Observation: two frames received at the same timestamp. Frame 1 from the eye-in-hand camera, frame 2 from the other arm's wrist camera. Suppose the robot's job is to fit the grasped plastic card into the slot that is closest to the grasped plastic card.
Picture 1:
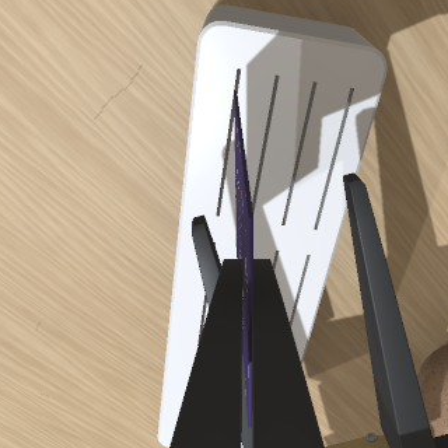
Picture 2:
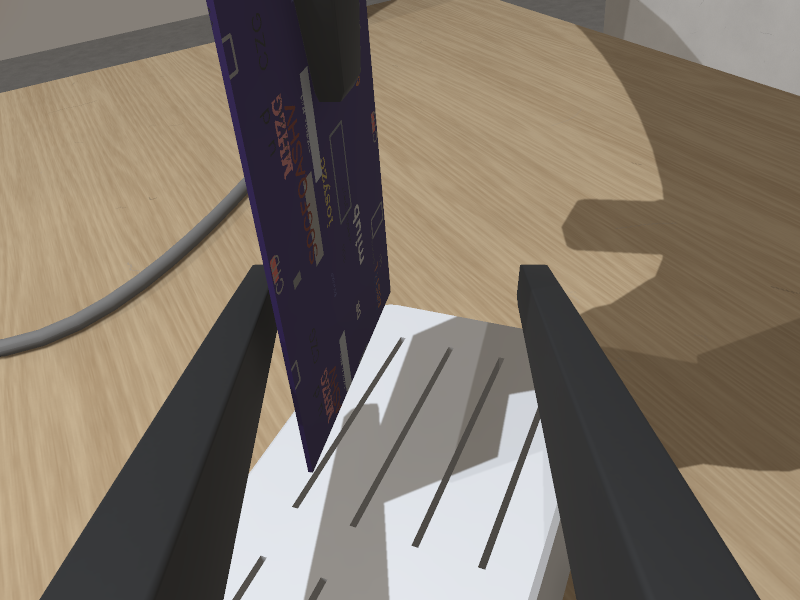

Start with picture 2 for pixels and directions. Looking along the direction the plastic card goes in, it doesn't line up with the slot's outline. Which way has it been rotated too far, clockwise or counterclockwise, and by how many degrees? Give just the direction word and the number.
counterclockwise 9

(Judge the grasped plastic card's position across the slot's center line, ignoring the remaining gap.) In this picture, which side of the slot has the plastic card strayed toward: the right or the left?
It has strayed toward the right.

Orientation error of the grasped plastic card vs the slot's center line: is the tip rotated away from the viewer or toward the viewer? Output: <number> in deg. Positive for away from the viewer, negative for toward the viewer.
1

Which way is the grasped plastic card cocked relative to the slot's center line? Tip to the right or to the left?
left

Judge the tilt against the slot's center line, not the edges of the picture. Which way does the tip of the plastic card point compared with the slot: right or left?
Left

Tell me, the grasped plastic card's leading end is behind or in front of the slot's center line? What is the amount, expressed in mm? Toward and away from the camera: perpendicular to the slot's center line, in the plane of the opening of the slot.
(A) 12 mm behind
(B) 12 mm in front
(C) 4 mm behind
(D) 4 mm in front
D
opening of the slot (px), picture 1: (227, 148)
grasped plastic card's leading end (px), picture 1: (236, 173)
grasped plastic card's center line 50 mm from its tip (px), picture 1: (242, 248)
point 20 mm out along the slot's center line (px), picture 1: (226, 169)
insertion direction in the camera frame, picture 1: [-0.01, -0.56, 0.83]
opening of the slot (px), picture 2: (355, 412)
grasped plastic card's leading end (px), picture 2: (355, 369)
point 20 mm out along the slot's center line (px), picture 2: (342, 345)
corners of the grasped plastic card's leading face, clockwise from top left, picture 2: (385, 295), (389, 296), (315, 467), (311, 466)
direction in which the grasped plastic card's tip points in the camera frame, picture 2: [0.06, 0.79, 0.61]
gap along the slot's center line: 16 mm
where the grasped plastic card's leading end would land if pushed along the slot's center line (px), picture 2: (365, 424)
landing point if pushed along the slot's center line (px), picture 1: (236, 156)
